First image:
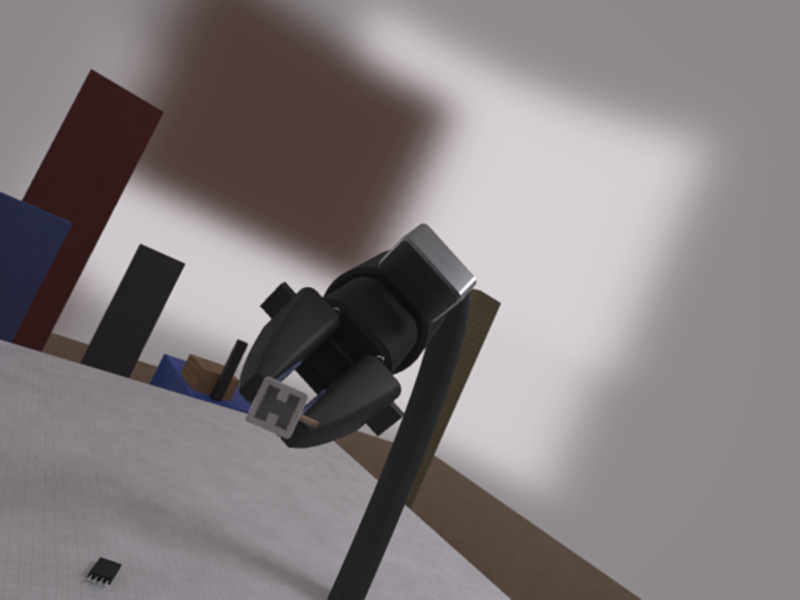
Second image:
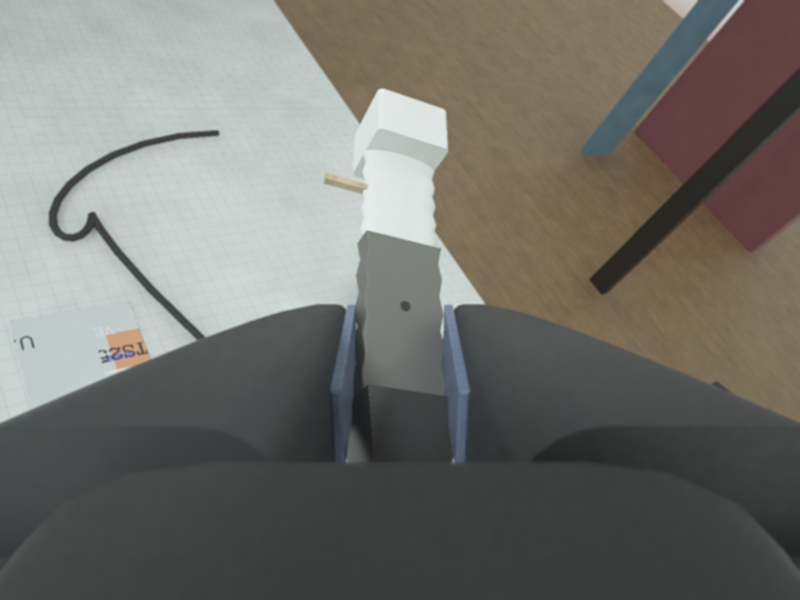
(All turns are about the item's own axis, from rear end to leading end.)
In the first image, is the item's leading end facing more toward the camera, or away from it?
Toward
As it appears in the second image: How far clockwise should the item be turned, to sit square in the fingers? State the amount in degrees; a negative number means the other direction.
-24
